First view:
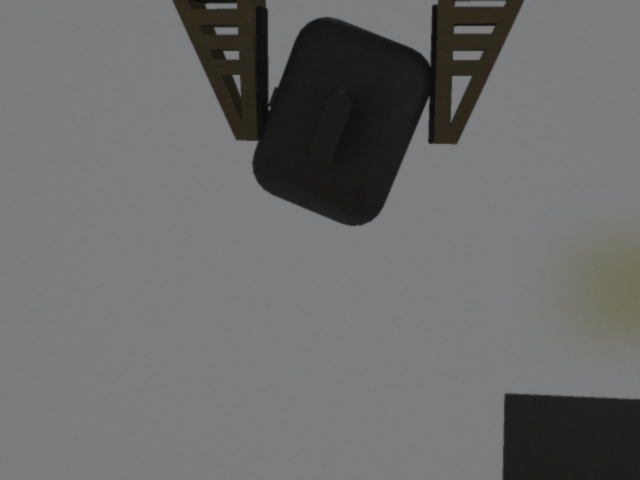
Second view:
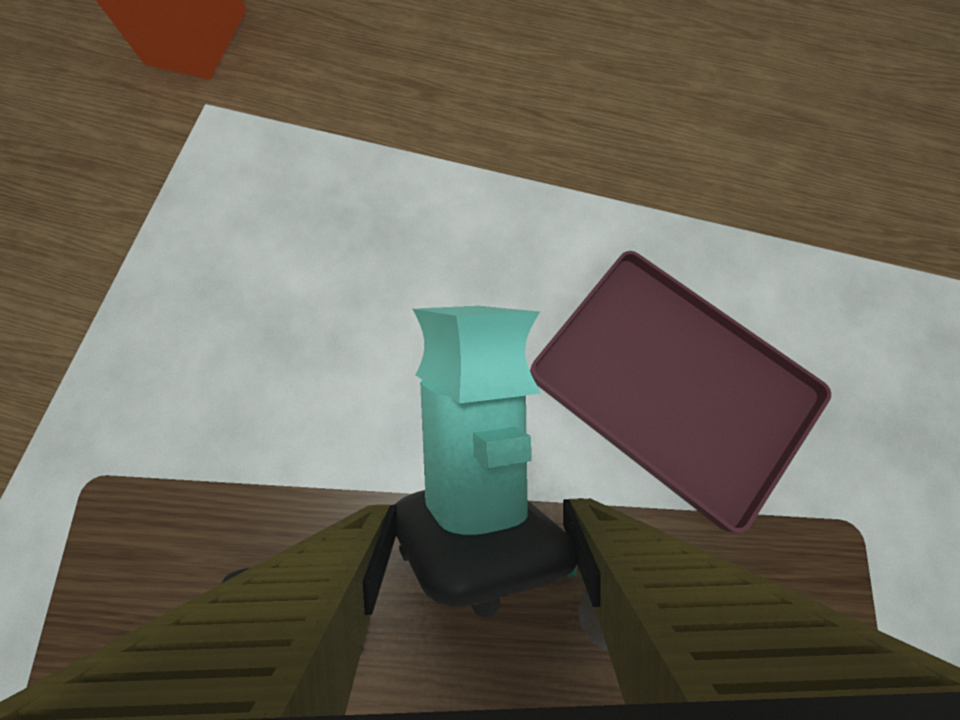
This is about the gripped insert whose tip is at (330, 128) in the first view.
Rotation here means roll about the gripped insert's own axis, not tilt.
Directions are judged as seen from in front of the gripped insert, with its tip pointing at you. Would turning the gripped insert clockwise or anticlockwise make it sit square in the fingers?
anticlockwise
